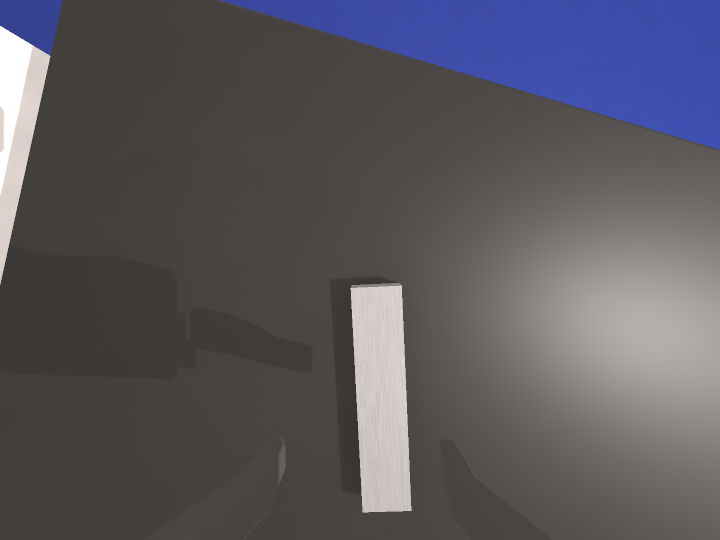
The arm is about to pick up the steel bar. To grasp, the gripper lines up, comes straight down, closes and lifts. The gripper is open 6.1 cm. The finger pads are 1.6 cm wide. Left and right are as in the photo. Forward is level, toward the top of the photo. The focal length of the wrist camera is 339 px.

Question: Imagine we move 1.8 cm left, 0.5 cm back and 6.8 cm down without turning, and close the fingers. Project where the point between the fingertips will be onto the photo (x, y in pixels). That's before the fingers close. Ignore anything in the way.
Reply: (334, 393)

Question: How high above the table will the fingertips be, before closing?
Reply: 0.4 cm

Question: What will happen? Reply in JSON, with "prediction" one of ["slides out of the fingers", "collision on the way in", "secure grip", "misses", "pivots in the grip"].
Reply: {"prediction": "collision on the way in"}
